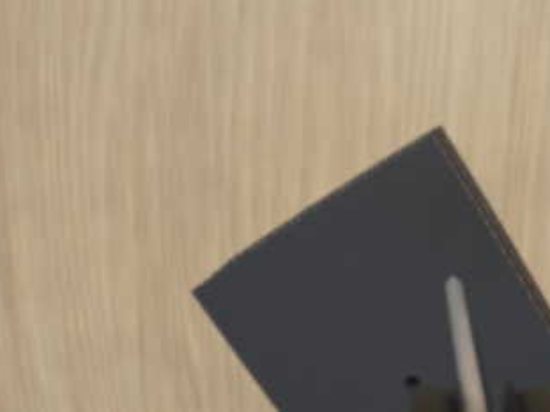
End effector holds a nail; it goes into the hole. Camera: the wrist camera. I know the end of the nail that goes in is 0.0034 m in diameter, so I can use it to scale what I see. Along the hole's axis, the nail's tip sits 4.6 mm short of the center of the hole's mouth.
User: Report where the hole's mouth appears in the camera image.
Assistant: (412, 382)
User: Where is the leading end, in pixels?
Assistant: (452, 277)
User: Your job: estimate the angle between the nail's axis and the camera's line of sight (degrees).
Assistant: 22.3°
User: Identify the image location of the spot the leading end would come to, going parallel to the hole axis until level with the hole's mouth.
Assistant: (453, 271)
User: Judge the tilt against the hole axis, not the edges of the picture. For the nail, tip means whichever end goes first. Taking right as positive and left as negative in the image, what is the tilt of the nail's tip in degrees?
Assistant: -7.5°
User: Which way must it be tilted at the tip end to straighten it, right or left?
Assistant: right
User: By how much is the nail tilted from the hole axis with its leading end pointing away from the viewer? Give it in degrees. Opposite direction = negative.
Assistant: -3.6
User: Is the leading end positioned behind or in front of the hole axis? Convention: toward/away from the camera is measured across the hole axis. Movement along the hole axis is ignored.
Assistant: In front
